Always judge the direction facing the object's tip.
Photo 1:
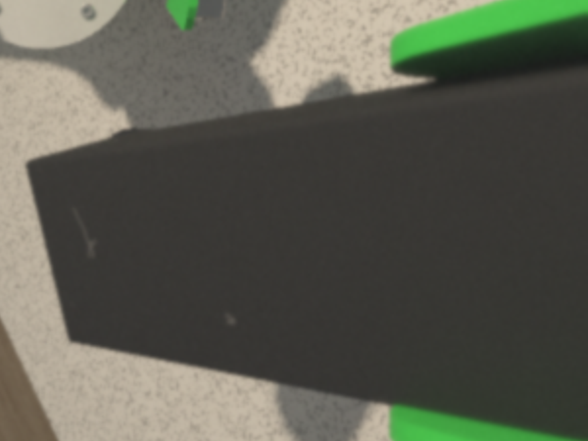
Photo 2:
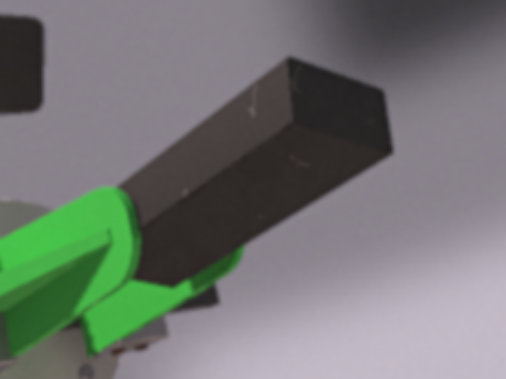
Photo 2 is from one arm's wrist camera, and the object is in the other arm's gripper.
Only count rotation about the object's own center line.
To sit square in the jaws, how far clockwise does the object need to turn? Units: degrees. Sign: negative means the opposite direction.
-16

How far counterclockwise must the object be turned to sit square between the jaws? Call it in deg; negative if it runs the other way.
16

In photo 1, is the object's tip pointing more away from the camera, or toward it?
away
